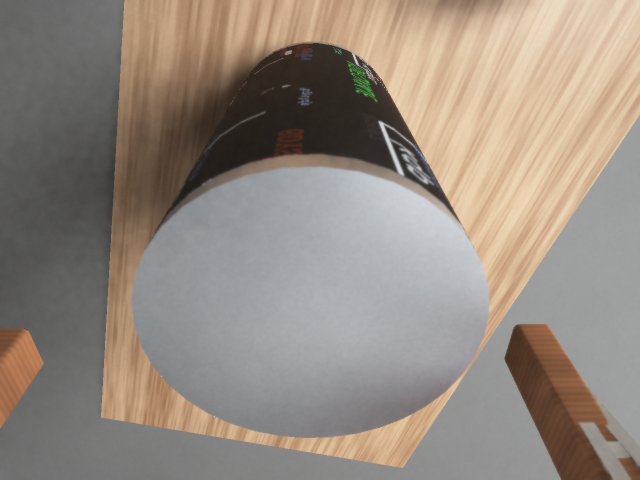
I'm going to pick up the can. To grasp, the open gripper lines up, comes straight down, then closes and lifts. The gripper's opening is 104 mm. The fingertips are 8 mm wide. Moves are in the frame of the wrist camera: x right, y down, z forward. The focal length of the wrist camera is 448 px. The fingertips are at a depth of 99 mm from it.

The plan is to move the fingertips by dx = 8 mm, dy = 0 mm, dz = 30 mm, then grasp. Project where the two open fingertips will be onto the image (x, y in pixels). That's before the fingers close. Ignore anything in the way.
(130, 322) and (492, 319)

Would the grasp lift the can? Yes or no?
No
